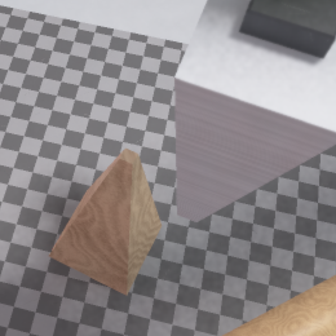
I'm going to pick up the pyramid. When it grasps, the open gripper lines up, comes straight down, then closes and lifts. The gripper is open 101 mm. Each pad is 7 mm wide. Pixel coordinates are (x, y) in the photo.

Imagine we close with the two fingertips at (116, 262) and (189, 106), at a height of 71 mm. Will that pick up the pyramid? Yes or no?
No
